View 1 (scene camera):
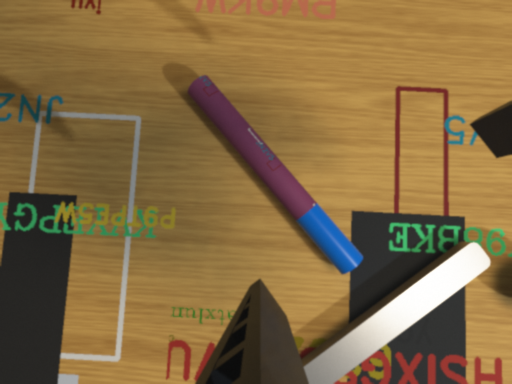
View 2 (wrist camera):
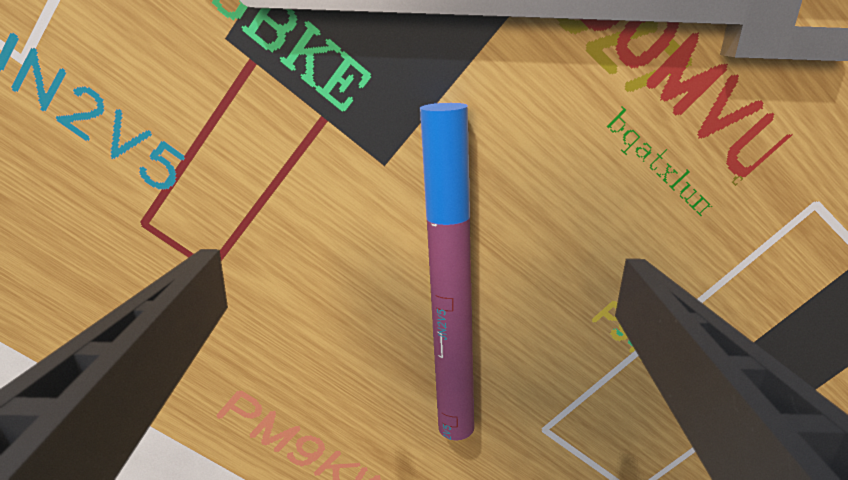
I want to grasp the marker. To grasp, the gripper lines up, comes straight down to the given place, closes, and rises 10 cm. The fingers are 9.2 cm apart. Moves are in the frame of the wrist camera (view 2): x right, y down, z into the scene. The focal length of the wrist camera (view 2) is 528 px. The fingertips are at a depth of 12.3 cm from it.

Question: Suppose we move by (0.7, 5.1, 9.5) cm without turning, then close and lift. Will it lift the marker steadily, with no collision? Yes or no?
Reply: No

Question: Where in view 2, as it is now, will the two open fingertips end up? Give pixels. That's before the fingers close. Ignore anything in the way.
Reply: (327, 385) and (550, 390)

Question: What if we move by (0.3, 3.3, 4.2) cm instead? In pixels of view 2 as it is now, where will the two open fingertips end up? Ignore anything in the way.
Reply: (284, 376) and (579, 382)

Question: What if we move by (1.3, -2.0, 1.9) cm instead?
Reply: (297, 200) and (640, 207)

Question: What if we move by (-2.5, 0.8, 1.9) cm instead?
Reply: (156, 304) and (499, 311)
